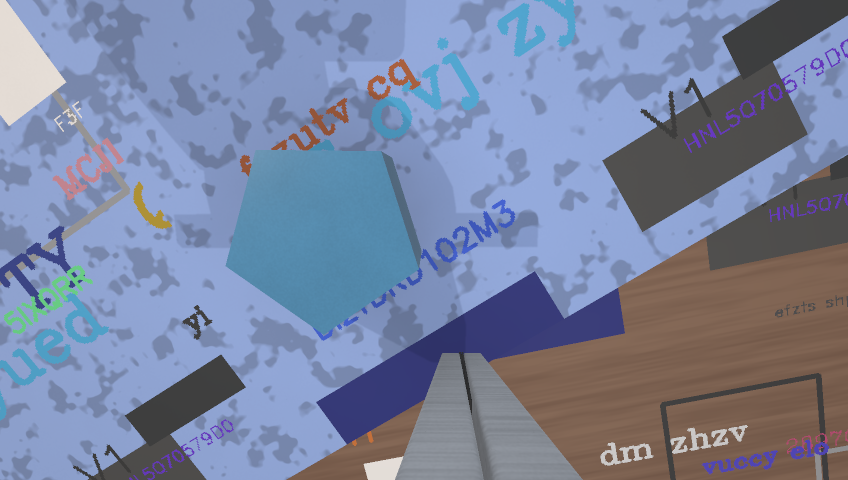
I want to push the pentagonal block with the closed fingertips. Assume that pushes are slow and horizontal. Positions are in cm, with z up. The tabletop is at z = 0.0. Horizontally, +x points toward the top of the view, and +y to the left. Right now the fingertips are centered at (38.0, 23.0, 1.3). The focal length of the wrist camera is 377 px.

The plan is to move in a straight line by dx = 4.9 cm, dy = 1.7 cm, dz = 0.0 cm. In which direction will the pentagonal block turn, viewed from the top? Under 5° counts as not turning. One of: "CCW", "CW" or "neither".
CCW

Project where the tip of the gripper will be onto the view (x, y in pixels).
(411, 237)

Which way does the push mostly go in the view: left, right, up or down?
up

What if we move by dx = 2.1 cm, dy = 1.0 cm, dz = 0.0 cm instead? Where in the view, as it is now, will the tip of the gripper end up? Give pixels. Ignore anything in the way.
(432, 315)

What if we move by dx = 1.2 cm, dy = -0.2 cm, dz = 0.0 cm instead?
(466, 341)

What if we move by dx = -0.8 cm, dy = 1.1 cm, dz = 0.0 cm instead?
(431, 392)
